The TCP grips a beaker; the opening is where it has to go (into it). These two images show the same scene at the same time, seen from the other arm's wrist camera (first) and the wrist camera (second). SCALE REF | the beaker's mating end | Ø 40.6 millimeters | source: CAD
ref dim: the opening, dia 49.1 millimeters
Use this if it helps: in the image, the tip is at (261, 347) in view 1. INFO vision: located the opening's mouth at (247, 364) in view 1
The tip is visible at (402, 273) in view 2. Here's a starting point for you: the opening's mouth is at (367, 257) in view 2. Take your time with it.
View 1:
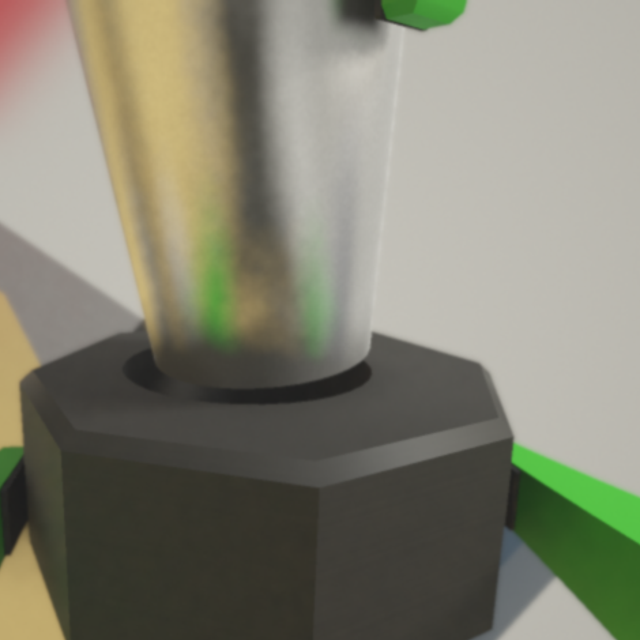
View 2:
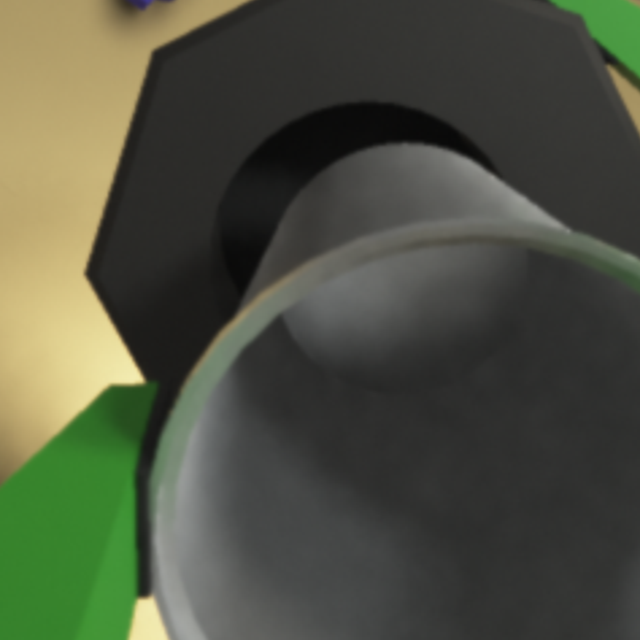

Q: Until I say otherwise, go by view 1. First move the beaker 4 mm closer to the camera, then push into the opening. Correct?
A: No. That move goes the wrong way. Tilt the beaker's back end 5° right and 5° farther from the camera, pivoting on its tip. Shift the beaker 4 mm farther from the camera. Then slide it straight in.
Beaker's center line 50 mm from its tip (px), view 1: (242, 65)
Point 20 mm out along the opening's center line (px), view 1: (249, 264)
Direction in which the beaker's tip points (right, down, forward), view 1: [0.07, 0.96, 0.28]
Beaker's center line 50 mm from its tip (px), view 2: (440, 421)
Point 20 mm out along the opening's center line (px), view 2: (377, 287)
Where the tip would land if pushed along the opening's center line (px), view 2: (399, 266)
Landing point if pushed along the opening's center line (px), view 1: (261, 370)
